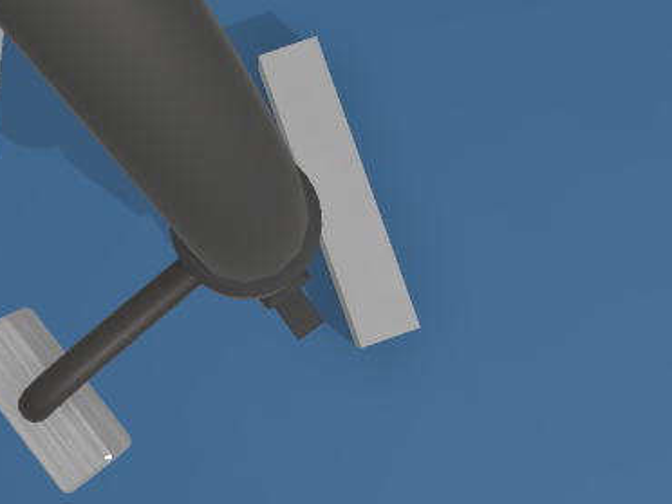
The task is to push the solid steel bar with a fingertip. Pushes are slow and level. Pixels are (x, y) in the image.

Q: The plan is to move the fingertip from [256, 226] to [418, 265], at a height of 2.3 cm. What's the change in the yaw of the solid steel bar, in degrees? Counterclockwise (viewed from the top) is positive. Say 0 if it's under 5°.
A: 28
